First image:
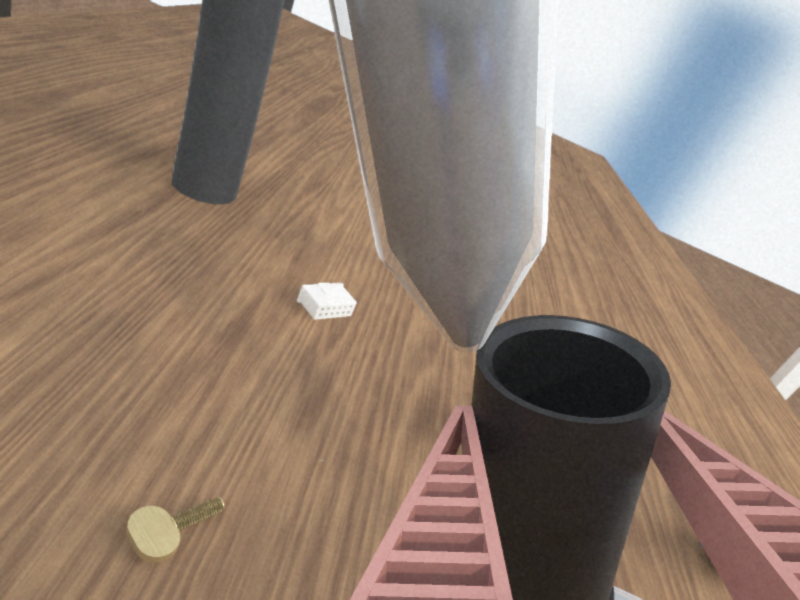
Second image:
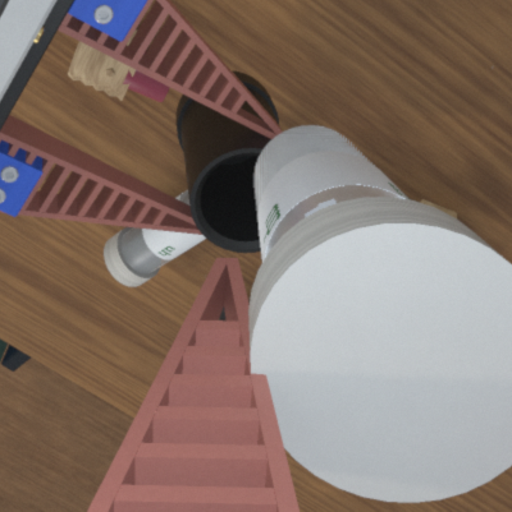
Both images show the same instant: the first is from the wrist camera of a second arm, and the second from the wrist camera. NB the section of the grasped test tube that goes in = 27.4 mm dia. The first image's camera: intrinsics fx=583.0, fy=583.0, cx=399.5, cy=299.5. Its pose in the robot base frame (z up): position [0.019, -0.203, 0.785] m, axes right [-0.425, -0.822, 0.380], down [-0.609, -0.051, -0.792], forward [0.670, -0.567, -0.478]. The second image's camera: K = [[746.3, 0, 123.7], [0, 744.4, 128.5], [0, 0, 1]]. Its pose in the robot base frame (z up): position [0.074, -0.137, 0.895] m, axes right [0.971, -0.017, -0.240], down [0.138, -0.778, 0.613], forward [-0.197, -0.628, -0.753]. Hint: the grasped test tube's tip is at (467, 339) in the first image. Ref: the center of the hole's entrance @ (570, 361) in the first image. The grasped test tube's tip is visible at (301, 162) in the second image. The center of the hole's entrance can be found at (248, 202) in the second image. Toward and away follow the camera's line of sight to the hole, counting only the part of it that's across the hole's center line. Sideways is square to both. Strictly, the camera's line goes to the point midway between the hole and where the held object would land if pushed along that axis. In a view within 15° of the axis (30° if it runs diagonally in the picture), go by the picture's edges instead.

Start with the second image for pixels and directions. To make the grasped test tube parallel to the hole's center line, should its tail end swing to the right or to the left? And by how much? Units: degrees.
Right, 1°

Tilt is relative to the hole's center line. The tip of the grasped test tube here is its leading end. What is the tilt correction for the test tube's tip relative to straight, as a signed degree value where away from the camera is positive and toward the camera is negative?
-15°

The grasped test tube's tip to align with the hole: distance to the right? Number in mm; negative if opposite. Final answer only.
-17.7

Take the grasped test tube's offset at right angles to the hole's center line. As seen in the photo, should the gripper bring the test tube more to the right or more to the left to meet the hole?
It should bring it more to the left.

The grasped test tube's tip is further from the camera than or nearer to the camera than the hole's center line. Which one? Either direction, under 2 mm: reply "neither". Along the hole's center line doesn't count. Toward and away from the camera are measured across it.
Nearer

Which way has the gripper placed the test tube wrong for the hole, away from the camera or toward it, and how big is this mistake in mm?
Toward the camera, 7.1 mm.
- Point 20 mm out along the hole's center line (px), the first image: (589, 261)
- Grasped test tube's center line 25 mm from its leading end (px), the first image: (459, 230)
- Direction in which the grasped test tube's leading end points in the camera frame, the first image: [0.13, 0.74, 0.66]
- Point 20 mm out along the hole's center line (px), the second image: (258, 236)
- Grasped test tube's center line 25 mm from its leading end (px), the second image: (309, 179)
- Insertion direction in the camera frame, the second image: [0.03, -0.36, 0.93]
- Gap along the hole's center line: 1.1 mm
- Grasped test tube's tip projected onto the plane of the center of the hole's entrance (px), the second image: (300, 160)
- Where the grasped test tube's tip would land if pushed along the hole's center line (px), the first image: (466, 343)

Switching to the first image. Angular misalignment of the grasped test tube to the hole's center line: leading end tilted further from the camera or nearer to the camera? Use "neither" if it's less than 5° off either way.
Further

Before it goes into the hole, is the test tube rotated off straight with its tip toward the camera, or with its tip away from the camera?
It's rotated with its tip away from the camera.
